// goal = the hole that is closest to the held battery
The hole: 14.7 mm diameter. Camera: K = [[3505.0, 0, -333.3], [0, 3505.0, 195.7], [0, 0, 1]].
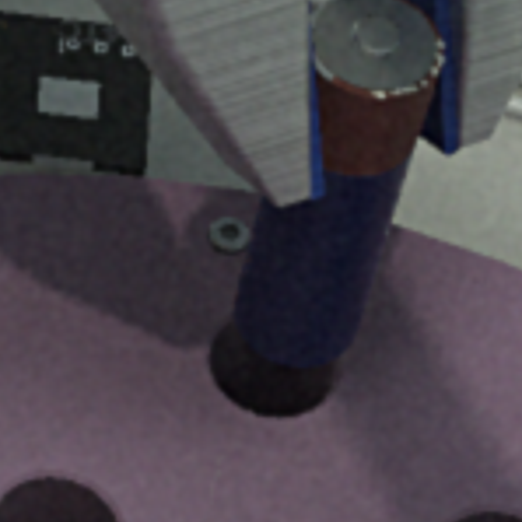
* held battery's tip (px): (294,317)
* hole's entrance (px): (272,361)
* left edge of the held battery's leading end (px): (234,299)
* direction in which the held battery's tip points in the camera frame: [-0.02, 0.60, 0.80]
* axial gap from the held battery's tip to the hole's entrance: 8.7 mm
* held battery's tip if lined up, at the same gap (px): (285,320)
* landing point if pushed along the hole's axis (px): (282,358)
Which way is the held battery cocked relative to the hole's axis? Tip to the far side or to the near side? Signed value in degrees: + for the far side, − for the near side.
-1
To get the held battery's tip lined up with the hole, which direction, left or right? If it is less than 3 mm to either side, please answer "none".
none
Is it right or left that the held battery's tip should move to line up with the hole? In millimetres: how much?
0.9 mm left
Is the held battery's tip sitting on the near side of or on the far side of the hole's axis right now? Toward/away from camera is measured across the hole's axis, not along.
far side
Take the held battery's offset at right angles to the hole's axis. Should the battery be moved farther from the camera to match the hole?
No
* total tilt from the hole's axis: 1 deg
